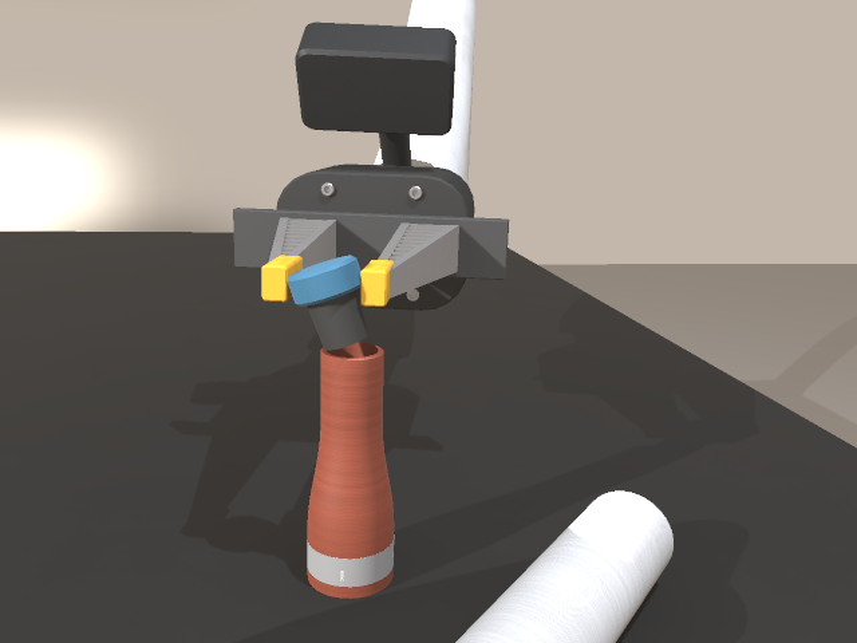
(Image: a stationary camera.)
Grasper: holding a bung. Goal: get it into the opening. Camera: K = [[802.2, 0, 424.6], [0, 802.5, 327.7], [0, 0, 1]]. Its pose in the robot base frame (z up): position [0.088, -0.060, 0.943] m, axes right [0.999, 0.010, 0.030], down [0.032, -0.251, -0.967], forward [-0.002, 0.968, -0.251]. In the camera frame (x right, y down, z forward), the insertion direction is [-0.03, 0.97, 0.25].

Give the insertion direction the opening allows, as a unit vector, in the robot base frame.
[0.00, 0.00, -1.00]
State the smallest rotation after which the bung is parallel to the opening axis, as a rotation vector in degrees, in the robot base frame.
[1, 19, 0]
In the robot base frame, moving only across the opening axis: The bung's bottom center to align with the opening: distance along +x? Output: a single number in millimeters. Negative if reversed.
+1.3
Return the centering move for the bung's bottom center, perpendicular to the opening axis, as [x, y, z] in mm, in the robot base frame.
[1.3, 4.2, 0.0]
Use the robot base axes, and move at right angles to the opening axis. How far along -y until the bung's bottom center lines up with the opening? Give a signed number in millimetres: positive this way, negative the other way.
-4.2
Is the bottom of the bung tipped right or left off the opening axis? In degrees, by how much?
19° right
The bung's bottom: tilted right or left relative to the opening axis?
Right
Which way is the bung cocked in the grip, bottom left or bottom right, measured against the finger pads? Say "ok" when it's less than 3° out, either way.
Right
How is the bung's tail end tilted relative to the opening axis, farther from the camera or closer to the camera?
Farther
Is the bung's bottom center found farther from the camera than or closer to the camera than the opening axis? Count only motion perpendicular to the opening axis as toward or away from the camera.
Closer
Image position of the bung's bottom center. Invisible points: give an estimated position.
(346, 341)
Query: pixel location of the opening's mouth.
(352, 350)
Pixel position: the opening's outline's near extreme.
(352, 357)
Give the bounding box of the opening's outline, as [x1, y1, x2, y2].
[326, 343, 378, 357]
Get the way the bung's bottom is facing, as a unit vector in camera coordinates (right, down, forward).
[0.30, 0.93, 0.21]
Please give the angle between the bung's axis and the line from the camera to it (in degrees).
79
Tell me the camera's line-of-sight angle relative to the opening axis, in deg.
74
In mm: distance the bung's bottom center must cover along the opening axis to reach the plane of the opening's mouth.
3.8 mm
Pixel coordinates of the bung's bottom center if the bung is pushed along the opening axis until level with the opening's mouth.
(346, 353)
